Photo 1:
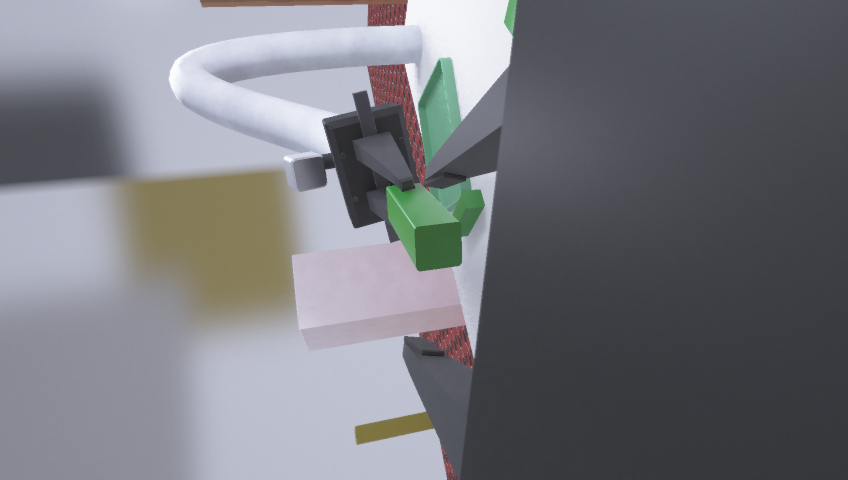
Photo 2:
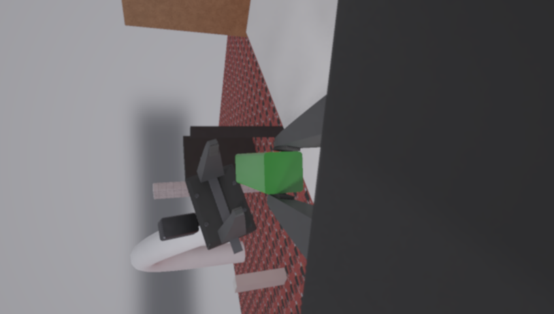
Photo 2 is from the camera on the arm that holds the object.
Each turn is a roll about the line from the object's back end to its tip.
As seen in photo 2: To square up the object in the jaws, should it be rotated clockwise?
Yes
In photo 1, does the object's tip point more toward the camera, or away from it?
Toward
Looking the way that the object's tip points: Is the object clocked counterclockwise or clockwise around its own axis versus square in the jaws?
Counterclockwise
